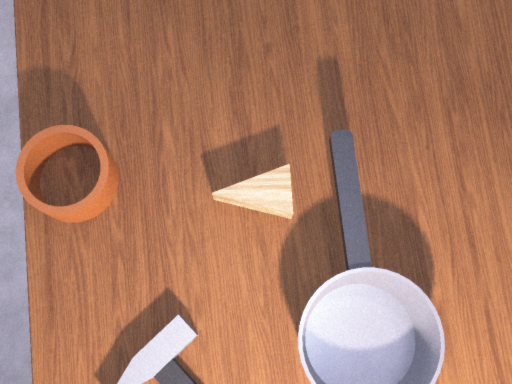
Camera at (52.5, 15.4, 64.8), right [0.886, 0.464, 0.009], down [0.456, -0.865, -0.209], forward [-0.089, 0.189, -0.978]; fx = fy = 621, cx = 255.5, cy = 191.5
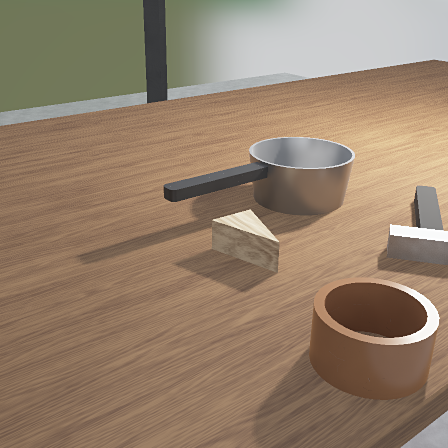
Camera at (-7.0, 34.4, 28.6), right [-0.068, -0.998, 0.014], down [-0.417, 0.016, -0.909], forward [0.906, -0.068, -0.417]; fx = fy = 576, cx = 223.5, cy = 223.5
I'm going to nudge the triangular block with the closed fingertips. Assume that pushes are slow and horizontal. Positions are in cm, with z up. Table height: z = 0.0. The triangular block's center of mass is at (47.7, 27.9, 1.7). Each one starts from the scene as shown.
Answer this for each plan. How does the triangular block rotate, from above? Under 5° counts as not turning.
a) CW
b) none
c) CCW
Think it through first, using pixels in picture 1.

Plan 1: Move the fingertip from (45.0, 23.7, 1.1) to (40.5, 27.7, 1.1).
Center of mass: (264, 193)
Path: (223, 217) to (203, 166)
Looking along the push, its line passes 4.9 cm left of the center of mass.
Pushing on the left turns it clockwise.
Answer: a

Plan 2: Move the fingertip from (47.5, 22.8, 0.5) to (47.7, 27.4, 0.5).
Center of mass: (264, 193)
Path: (240, 237) to (262, 200)
Looking along the push, its line passes 0.1 cm right of the center of mass.
That leaves almost no lever to turn it.
Answer: b
